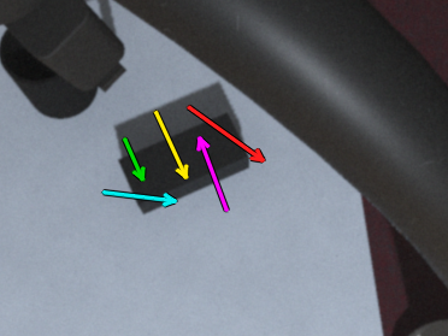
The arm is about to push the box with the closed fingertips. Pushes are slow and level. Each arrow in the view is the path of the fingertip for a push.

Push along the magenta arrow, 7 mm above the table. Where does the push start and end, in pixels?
From [226, 209] to [199, 138]

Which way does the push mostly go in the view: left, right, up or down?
up

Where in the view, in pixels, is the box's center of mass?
[185, 163]

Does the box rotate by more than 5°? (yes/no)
yes
